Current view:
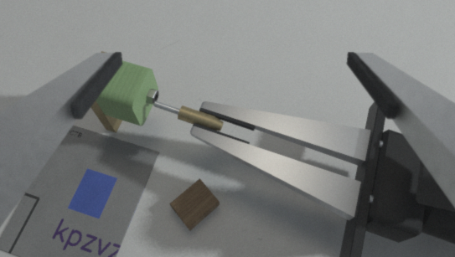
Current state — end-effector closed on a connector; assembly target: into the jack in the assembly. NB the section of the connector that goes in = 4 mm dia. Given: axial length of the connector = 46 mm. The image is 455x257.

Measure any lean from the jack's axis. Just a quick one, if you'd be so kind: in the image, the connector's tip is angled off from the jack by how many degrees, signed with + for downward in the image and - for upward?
-2°
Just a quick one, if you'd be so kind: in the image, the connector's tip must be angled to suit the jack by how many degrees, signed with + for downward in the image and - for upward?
+2°
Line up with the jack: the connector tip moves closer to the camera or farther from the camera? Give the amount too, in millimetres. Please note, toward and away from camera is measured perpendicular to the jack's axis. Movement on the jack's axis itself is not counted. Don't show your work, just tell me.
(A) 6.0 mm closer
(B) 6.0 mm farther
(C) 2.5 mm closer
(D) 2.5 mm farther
B
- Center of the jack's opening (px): [156, 97]
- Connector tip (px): [154, 103]
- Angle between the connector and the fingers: 0 deg
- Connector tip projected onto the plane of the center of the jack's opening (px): [151, 102]
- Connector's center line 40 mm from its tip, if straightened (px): [213, 121]
